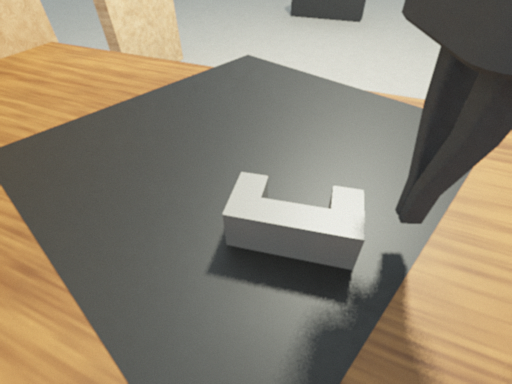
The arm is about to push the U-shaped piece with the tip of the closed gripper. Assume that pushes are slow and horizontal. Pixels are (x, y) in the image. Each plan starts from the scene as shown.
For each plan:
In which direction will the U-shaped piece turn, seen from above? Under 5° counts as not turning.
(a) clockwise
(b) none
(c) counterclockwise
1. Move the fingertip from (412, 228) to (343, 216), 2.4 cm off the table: b
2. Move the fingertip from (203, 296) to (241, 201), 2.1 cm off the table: a
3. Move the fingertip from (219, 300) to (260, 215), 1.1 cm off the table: a
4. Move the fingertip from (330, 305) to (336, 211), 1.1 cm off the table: c
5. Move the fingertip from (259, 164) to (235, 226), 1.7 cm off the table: c
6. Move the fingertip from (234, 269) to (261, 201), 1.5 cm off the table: a
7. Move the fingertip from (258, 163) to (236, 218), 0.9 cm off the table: c
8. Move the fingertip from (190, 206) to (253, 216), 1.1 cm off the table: b
